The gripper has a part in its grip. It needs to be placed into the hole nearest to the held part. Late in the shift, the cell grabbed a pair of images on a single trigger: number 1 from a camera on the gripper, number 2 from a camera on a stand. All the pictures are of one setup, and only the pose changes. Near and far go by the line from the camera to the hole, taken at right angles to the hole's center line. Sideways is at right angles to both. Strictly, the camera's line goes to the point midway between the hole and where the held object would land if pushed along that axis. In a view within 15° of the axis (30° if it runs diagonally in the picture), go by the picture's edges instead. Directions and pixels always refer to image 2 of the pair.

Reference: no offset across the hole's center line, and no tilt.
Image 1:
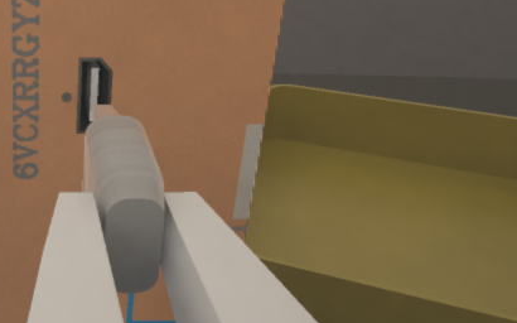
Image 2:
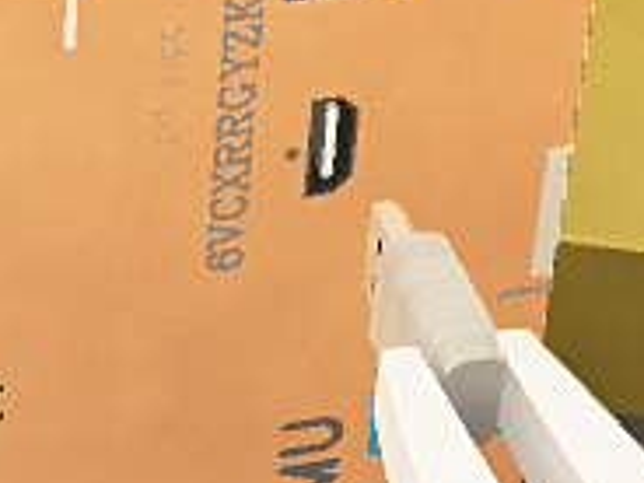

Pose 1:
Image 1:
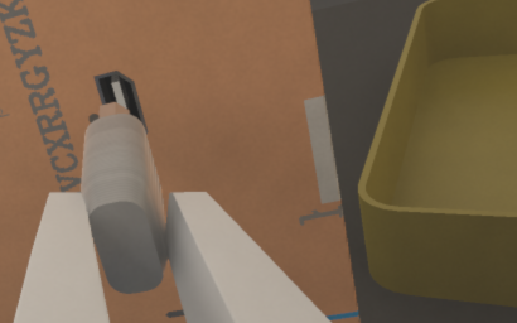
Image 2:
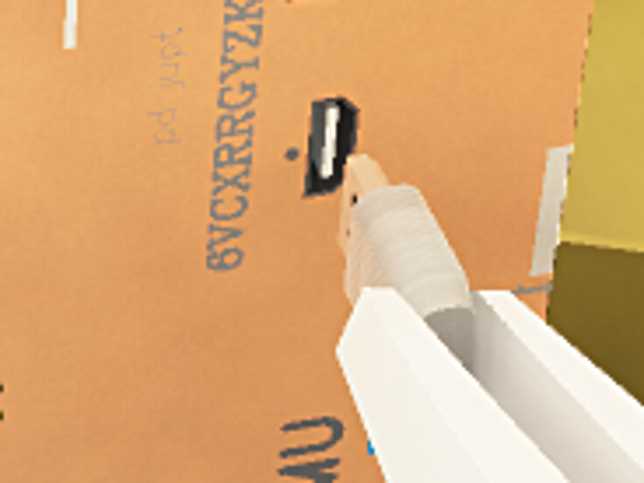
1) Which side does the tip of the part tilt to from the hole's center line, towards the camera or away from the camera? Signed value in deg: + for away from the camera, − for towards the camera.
0.0
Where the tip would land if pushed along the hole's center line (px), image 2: (331, 145)
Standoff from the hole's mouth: 0.0105 m

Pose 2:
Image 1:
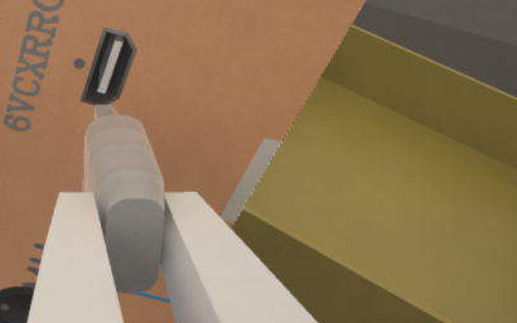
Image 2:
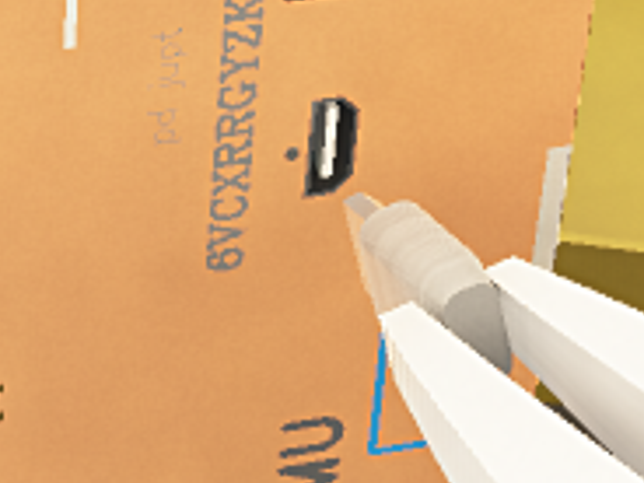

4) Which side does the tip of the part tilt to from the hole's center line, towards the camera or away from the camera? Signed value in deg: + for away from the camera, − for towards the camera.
11.1
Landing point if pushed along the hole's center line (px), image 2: (341, 187)
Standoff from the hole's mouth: 0.0107 m

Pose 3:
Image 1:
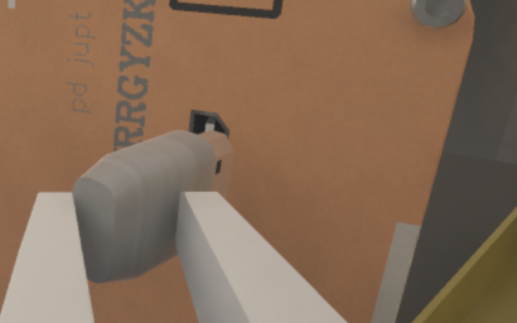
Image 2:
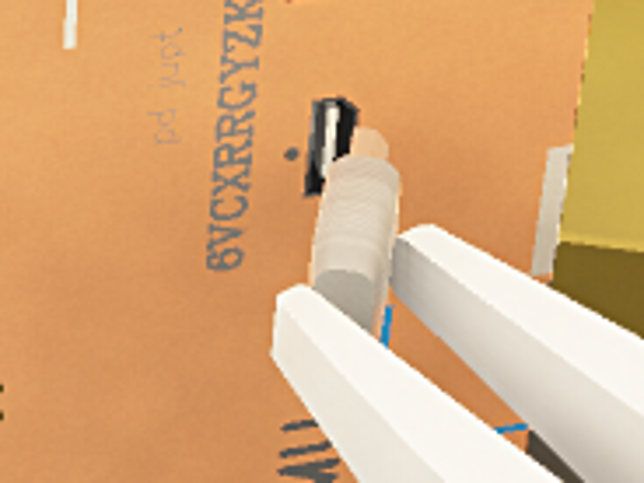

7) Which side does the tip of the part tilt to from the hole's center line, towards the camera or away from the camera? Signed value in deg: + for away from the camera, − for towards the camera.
14.8
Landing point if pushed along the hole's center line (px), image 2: (352, 143)
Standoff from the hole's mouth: 0.0063 m

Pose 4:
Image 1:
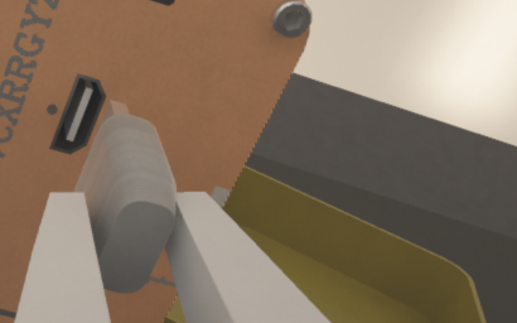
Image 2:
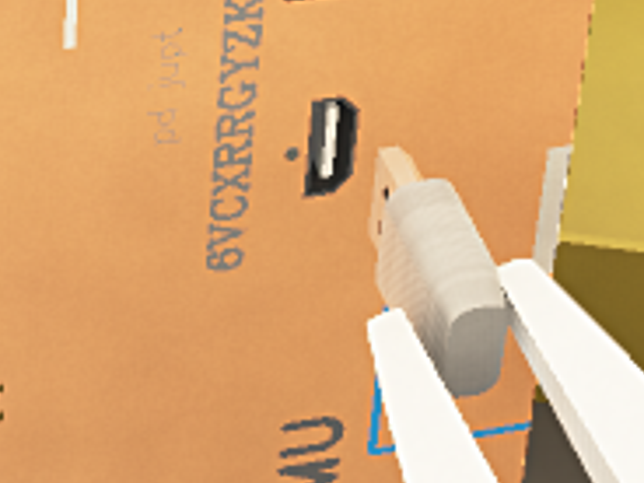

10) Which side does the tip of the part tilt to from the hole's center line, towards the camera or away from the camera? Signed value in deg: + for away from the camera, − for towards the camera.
-1.6
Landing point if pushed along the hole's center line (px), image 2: (355, 125)
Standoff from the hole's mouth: 0.0130 m
